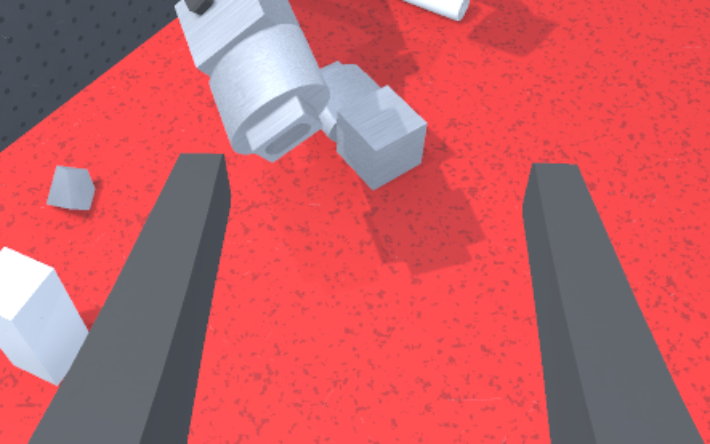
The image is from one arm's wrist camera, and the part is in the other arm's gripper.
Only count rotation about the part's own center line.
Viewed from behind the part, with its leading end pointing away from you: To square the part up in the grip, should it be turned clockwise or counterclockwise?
Clockwise
